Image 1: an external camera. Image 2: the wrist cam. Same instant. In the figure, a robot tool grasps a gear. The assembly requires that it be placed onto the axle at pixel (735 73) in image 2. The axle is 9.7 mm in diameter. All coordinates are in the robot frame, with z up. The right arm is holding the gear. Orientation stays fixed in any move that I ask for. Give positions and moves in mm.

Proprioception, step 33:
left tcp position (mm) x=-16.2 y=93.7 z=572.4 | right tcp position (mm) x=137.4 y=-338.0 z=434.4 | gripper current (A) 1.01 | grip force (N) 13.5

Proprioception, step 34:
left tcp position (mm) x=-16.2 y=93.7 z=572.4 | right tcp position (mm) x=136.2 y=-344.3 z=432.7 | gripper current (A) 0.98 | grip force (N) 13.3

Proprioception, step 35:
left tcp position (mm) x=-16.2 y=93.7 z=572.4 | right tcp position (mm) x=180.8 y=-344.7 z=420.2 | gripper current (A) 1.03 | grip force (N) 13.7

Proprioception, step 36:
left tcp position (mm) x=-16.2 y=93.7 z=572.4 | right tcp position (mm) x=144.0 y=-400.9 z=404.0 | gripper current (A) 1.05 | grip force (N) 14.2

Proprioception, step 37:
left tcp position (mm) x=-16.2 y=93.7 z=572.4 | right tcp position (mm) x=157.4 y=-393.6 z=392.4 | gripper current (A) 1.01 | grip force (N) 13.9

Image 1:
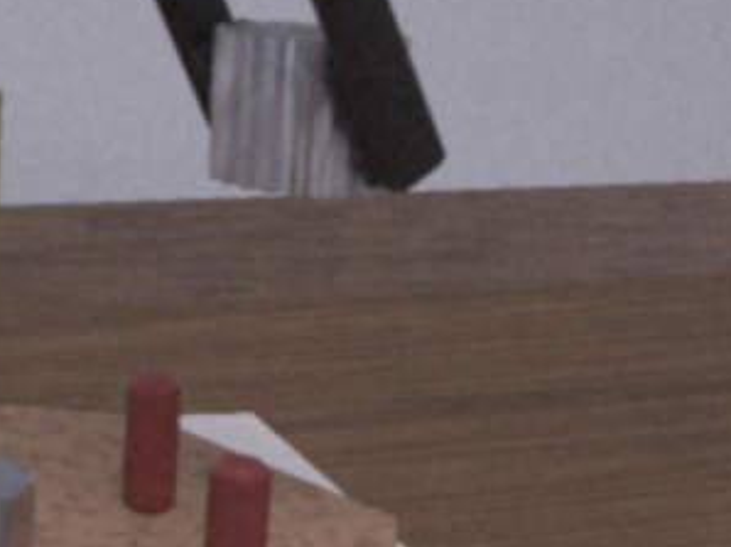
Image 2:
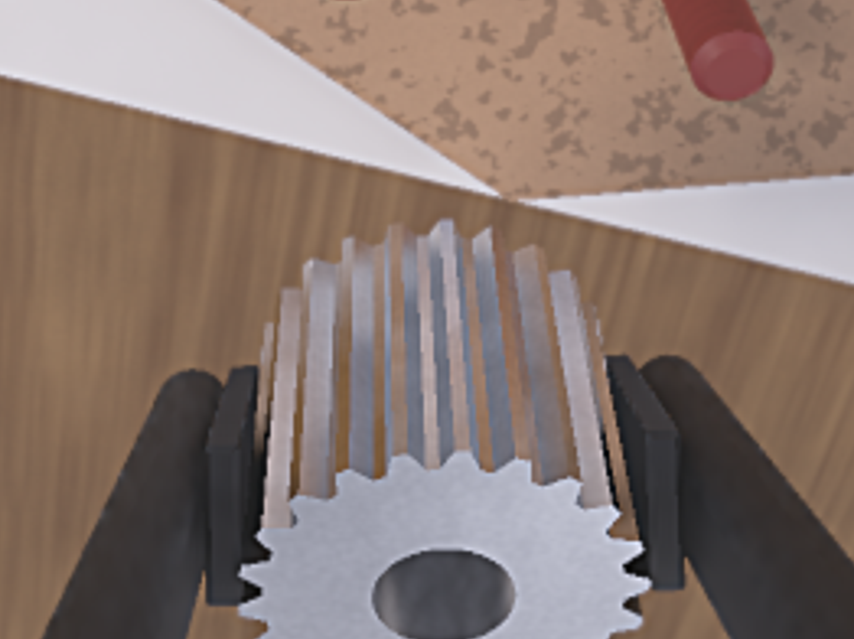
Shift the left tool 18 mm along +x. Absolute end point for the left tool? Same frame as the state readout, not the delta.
x=1.8 y=93.7 z=572.4

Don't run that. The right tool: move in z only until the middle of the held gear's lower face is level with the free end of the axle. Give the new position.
x=157.4 y=-393.6 z=351.5

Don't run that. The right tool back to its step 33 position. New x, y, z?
x=137.4 y=-338.0 z=434.4

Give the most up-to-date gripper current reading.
1.01 A
